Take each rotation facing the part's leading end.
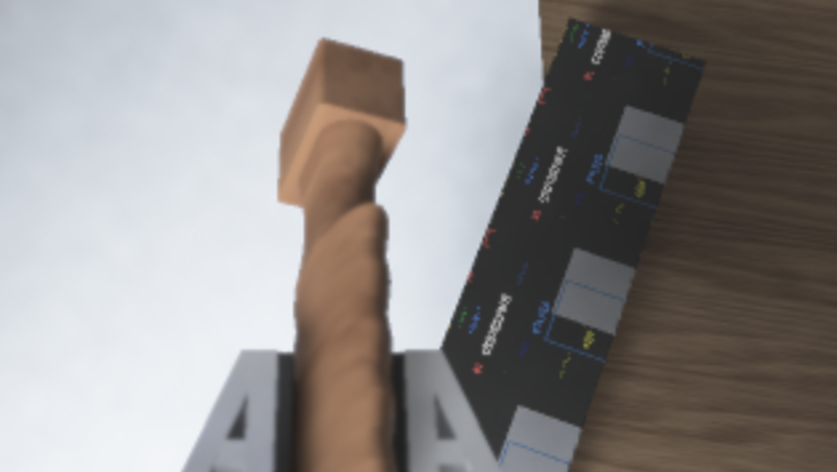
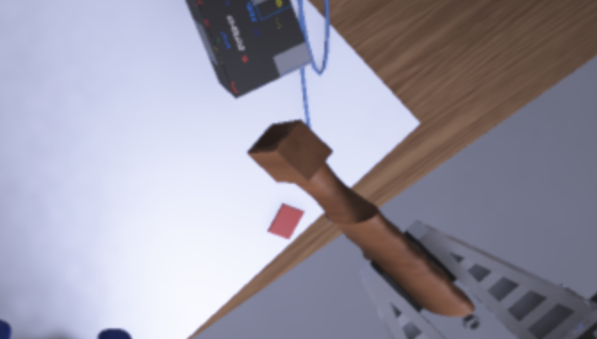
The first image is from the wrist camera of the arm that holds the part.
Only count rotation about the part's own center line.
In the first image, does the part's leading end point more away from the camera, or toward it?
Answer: away

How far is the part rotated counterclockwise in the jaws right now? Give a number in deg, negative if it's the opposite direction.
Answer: 19.2
